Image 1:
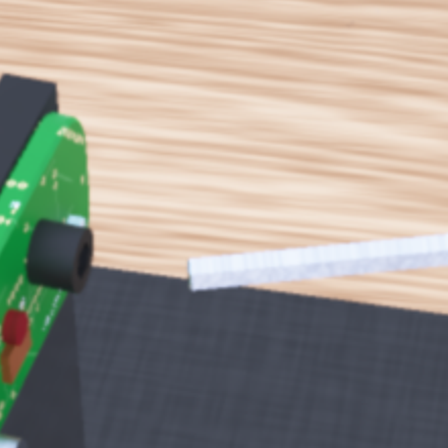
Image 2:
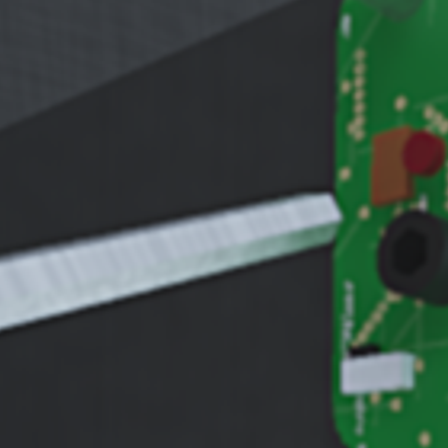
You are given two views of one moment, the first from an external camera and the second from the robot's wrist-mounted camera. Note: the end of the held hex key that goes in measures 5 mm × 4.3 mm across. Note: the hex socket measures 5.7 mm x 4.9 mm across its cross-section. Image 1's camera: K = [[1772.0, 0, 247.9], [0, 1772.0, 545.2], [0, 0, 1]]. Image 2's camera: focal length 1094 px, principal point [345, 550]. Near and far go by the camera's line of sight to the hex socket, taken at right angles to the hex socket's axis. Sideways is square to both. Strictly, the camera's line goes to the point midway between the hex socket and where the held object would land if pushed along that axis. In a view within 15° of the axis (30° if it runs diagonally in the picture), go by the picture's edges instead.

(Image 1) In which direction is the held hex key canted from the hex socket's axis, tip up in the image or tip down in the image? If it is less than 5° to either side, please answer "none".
down

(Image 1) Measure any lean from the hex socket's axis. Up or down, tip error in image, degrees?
Down 17°

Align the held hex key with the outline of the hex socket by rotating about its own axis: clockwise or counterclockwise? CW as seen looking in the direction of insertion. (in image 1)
clockwise

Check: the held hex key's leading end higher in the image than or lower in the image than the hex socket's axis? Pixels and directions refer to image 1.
higher

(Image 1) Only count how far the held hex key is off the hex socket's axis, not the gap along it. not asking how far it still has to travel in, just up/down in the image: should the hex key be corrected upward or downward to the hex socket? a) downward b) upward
a

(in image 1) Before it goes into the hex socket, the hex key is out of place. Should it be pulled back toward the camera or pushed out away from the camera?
Pushed out

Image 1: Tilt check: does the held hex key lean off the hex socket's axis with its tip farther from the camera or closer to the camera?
closer
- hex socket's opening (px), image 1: [83, 260]
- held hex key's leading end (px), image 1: [188, 274]
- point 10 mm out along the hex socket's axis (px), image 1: [149, 274]
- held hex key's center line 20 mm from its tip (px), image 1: [328, 261]
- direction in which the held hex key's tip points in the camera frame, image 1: [-0.99, 0.10, -0.05]
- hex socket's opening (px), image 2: [409, 252]
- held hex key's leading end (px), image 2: [322, 217]
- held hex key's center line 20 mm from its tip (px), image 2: [184, 249]
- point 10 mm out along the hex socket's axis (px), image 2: [350, 231]
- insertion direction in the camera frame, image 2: [0.65, 0.01, 0.76]
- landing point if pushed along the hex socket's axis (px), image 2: [418, 251]
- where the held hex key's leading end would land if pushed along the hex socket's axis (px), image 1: [83, 253]

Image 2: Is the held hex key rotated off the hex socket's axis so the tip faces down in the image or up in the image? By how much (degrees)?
19° up

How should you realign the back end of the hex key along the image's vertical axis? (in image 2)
Tilt it up
